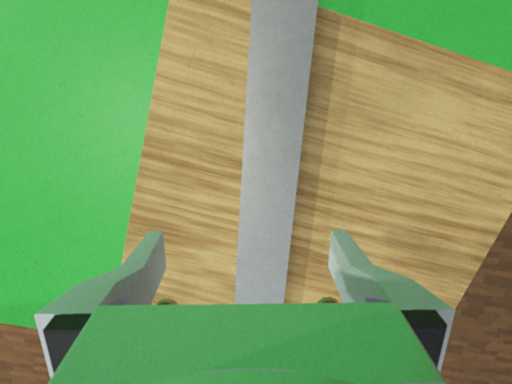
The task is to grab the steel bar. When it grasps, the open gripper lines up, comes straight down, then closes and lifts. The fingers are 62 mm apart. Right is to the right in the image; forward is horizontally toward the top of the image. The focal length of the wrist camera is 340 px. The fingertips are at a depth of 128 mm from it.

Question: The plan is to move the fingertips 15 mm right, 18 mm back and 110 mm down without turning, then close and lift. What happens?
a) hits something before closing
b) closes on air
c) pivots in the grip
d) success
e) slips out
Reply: d

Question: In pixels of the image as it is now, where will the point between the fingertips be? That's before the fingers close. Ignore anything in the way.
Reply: [269, 194]

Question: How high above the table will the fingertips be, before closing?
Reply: 10 mm
